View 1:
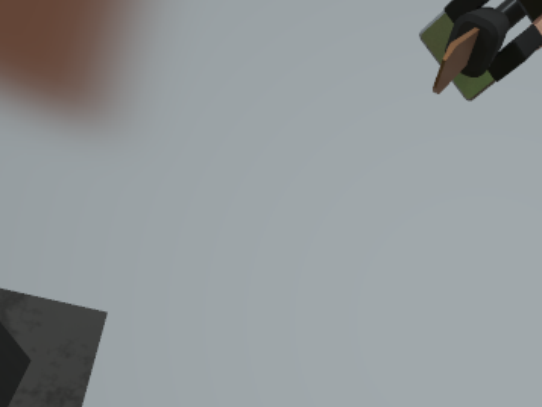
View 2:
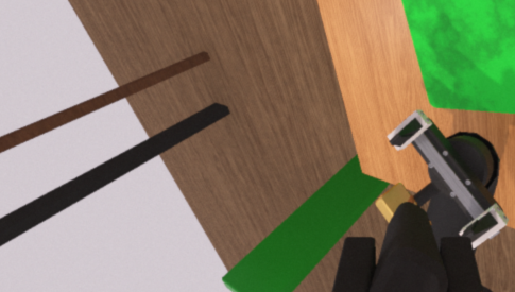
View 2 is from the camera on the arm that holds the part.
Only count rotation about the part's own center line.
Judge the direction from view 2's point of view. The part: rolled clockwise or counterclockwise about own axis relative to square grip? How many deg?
Clockwise, 30°
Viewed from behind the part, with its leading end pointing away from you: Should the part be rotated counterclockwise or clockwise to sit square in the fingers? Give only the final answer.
Counterclockwise
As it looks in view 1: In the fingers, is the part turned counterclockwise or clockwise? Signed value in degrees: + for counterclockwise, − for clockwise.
30
